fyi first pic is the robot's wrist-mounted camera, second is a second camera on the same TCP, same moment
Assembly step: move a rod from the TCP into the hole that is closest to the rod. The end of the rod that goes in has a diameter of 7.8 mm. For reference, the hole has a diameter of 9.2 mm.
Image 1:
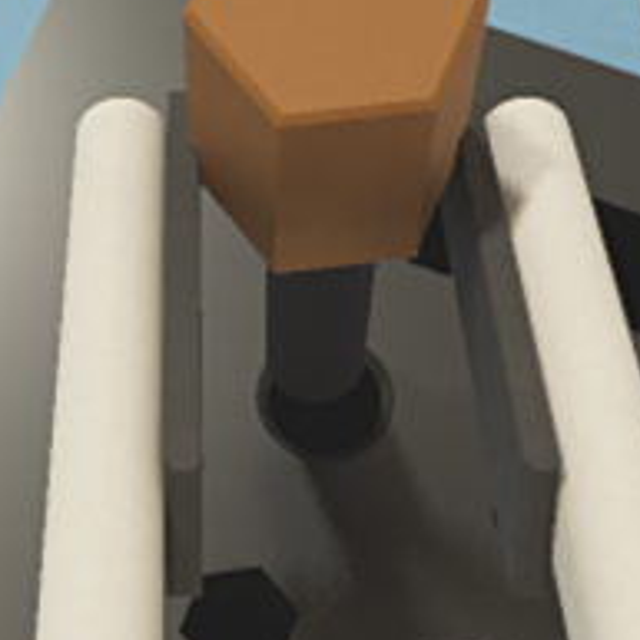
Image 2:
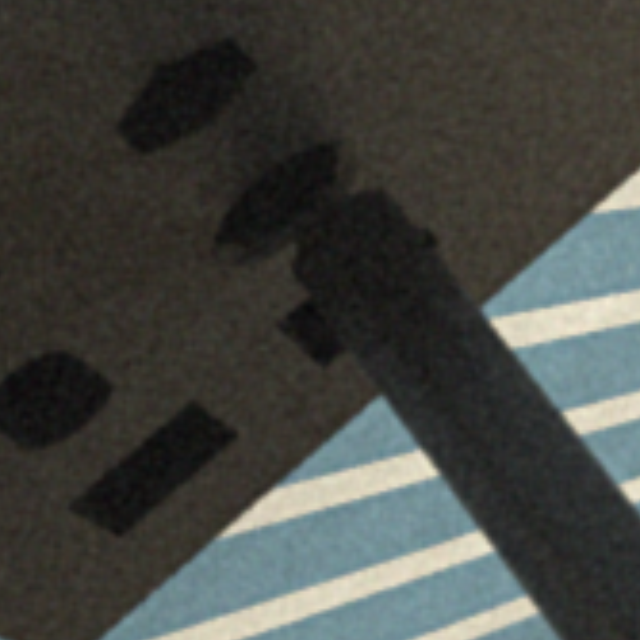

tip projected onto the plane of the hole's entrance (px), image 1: (313, 370)
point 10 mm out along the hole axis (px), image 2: (369, 323)
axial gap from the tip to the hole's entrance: 2.6 mm
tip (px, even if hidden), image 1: (314, 359)

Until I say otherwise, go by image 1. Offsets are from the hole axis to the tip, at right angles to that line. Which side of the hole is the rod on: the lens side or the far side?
the far side

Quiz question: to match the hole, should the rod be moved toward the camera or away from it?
Toward it
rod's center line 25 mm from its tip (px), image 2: (569, 533)

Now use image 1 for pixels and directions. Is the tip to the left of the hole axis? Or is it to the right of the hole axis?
left

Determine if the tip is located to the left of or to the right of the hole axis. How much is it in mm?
left, 1.3 mm
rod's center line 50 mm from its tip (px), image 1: (333, 66)
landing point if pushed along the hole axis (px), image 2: (315, 196)
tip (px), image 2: (335, 225)
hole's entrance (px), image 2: (286, 204)
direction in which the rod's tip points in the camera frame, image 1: [0.03, 0.44, 0.90]
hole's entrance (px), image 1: (325, 397)
